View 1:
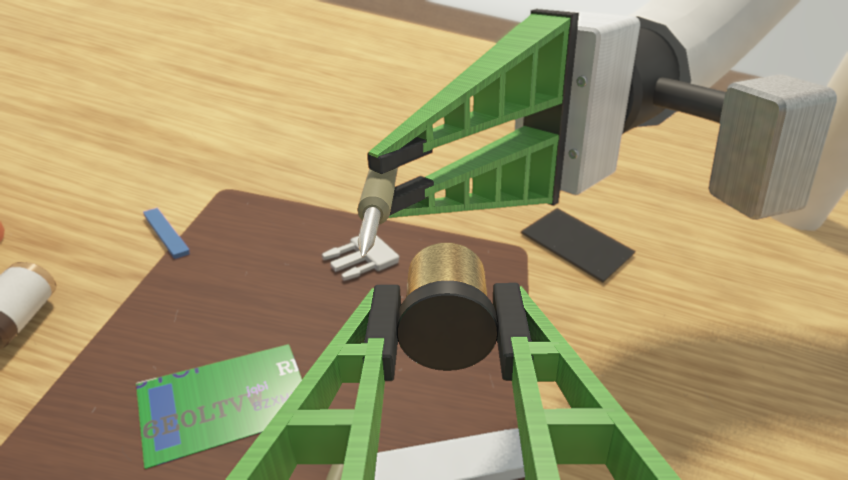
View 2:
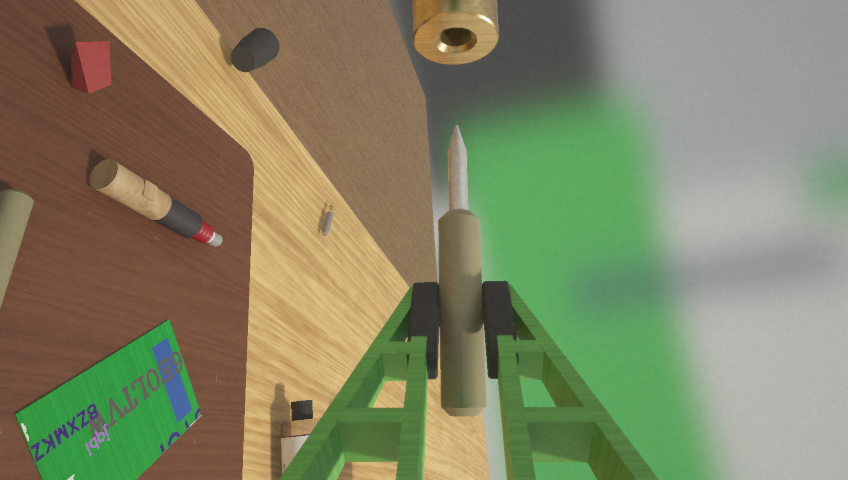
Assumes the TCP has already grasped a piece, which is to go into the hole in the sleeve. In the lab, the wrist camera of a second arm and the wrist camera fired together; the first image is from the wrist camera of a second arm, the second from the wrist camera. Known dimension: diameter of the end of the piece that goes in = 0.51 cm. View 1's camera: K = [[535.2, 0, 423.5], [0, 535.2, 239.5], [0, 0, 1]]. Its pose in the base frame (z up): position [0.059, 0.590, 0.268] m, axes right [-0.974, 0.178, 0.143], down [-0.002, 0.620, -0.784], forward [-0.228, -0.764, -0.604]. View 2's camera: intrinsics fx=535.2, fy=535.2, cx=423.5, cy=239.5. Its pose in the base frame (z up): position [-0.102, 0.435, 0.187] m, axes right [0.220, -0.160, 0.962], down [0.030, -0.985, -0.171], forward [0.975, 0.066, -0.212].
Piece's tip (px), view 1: (362, 256)
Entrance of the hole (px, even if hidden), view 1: (446, 274)
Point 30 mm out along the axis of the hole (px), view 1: (445, 219)
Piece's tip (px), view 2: (456, 125)
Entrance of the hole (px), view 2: (455, 40)
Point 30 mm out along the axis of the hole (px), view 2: (458, 159)
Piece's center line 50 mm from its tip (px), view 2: (461, 308)
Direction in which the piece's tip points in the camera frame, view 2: [-0.01, -0.96, 0.26]
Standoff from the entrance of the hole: 9.9 mm
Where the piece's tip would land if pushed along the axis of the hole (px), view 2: (455, 93)
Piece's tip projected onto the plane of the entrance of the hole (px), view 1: (358, 276)
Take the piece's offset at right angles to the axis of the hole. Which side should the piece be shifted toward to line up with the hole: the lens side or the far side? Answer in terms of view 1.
the lens side
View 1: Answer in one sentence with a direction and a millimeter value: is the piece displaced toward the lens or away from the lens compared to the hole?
It is displaced 3.6 mm away from the lens.
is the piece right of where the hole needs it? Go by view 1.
no
